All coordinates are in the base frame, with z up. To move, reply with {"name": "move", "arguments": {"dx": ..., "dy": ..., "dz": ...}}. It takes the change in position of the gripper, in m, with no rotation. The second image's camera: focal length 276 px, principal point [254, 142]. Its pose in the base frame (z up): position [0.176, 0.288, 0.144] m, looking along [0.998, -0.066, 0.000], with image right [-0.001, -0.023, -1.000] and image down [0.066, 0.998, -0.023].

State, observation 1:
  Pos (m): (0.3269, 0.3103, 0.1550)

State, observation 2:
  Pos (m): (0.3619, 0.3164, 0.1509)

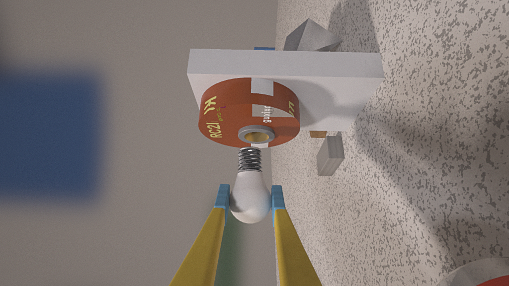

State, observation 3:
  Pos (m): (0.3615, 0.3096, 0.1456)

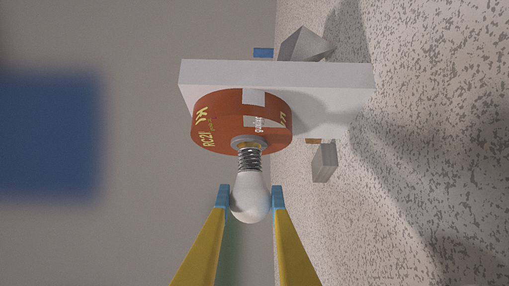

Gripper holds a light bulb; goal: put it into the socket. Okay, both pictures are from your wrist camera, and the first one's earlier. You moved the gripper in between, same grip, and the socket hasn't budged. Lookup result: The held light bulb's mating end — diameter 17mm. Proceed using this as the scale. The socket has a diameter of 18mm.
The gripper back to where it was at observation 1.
{"name": "move", "arguments": {"dx": -0.0346, "dy": 0.0007, "dz": 0.0094}}
